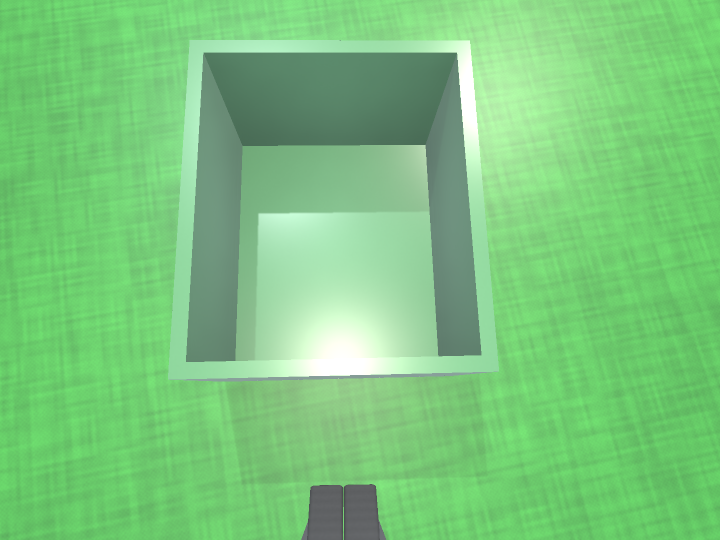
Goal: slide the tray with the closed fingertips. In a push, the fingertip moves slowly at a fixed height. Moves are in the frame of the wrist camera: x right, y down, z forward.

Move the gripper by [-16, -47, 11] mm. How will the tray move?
It slides, and turns clockwise by about 5° (seen from above).

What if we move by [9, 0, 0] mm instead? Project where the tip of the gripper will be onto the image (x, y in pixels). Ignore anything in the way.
[374, 493]

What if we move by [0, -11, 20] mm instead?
[345, 428]

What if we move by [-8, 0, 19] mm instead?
[318, 465]

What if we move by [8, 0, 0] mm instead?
[372, 493]
